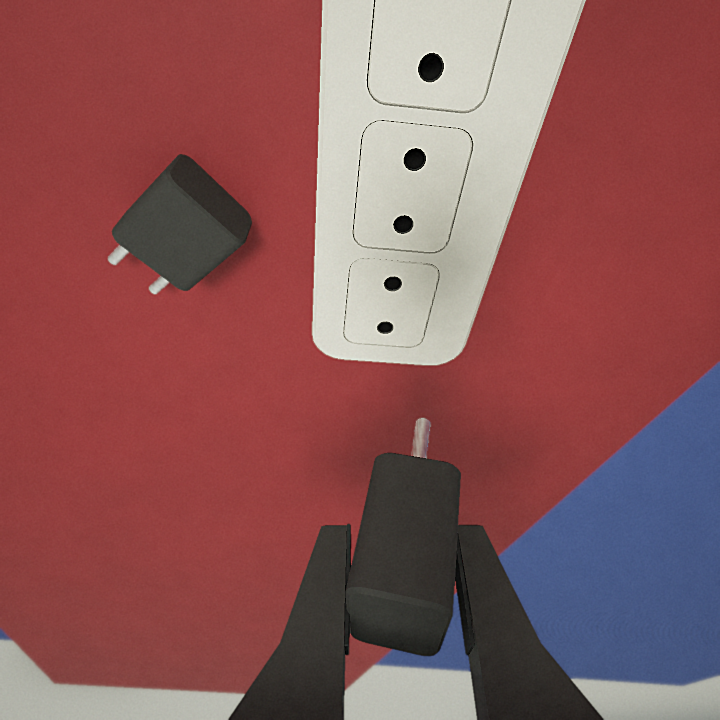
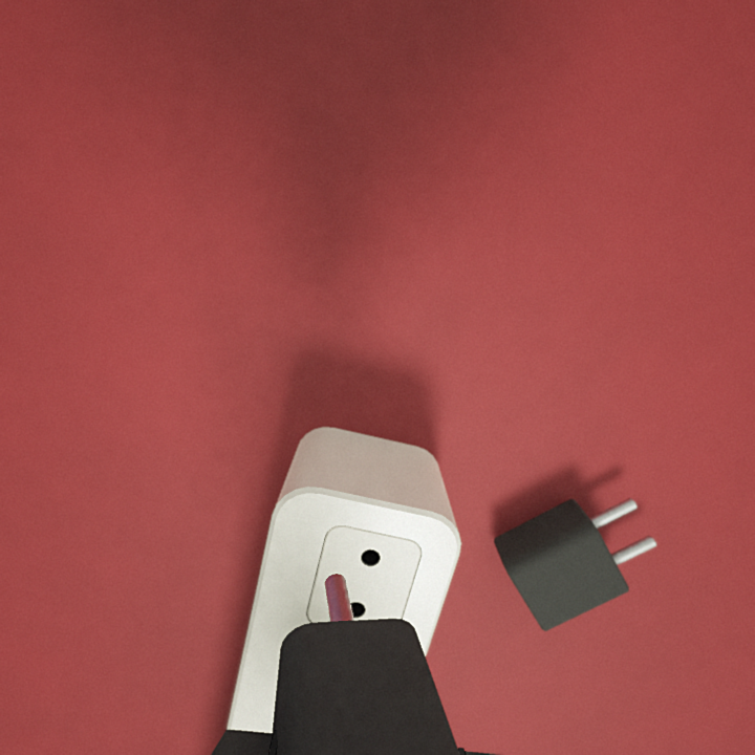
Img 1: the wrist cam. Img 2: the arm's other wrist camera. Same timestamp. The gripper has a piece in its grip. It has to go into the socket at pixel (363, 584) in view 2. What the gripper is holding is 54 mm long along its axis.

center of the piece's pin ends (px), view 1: (420, 440)
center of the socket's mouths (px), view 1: (388, 306)
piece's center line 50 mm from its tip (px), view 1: (397, 608)
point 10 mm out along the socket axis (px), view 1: (390, 325)
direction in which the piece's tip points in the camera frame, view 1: [0.20, -0.67, 0.71]
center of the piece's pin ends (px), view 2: (329, 618)
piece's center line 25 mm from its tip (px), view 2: (347, 736)
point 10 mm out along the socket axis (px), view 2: (362, 608)
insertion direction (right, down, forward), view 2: [-0.01, -0.26, 0.97]
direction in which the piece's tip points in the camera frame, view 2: [-0.21, -0.30, 0.93]
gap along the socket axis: 40.0 mm
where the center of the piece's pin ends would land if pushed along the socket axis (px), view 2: (341, 516)
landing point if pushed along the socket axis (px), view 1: (411, 353)
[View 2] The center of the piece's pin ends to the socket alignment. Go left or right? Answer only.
right
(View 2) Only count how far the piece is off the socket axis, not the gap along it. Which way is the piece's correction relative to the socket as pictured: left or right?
Right
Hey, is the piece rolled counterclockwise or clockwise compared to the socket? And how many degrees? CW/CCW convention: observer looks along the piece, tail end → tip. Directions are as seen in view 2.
counterclockwise, 6.2 deg
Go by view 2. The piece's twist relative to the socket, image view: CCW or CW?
CCW
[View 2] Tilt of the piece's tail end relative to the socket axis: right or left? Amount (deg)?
right, 11.5 deg
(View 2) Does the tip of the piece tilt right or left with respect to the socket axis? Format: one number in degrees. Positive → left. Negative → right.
+11.5
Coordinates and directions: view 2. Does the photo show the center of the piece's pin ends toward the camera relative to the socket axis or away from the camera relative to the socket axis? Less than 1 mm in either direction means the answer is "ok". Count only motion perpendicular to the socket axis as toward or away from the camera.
toward
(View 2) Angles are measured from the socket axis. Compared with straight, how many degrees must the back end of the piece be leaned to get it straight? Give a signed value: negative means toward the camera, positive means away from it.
-2.1°
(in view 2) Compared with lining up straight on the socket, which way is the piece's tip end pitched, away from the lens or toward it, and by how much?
Toward the lens, 2.1°
